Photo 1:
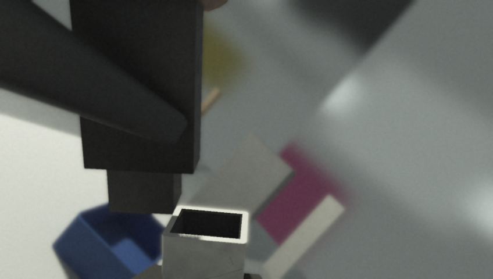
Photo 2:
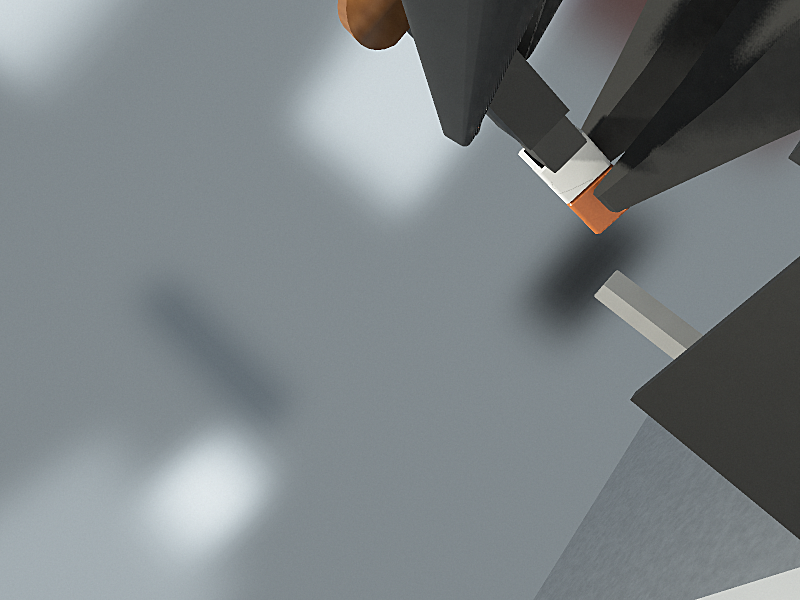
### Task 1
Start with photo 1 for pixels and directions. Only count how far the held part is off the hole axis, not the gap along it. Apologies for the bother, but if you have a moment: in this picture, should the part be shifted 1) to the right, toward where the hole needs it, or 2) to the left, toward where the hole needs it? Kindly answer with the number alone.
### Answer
1
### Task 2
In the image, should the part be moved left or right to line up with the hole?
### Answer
Right
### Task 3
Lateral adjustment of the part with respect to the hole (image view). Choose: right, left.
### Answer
Right
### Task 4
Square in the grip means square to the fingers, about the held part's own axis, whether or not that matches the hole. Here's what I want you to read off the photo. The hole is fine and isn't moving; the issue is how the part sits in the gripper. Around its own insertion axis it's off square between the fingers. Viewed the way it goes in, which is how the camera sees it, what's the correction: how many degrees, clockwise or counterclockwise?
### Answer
26 degrees counterclockwise
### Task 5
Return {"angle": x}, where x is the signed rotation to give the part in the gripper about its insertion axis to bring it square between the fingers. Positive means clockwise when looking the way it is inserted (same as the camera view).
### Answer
{"angle": -26}
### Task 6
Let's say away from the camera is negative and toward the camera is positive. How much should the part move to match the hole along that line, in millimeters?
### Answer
+3.5 mm
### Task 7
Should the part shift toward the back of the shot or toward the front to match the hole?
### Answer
Toward the front
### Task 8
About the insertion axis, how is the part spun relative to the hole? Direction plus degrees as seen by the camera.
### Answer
CCW 3°
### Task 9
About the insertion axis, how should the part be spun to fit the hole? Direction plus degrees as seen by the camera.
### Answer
CW 3°
